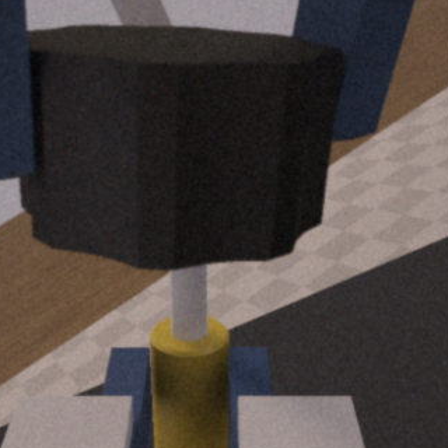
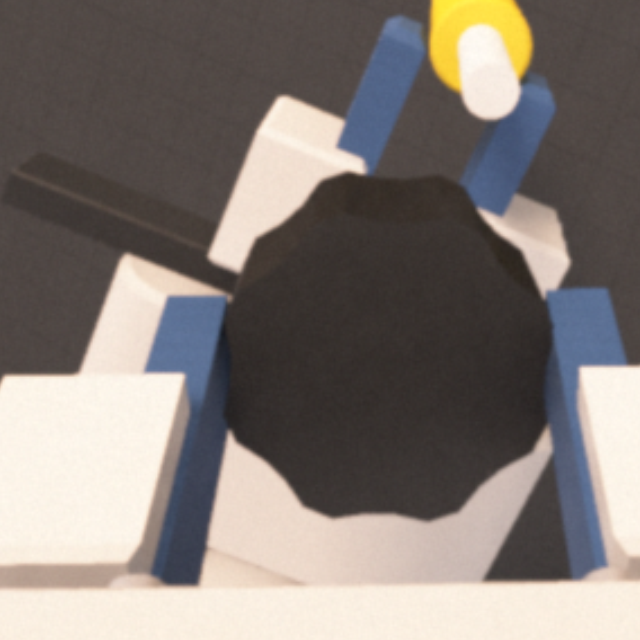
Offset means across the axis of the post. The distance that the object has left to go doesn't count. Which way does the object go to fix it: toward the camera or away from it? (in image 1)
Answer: Away from the camera, 29 mm.
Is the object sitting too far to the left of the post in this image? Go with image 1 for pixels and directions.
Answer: Yes
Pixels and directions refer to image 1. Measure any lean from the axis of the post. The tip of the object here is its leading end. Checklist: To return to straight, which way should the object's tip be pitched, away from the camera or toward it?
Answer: The tip should be pitched 3° away from the camera.
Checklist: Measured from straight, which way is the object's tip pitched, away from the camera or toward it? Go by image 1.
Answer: The tip is pitched 3° toward the camera.
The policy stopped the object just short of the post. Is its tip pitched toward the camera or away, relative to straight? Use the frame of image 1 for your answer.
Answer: Its tip is pitched toward the camera.
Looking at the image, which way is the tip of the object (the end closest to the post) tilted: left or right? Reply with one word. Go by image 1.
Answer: left
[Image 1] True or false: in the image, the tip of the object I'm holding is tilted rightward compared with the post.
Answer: False
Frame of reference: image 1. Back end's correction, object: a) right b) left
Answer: b
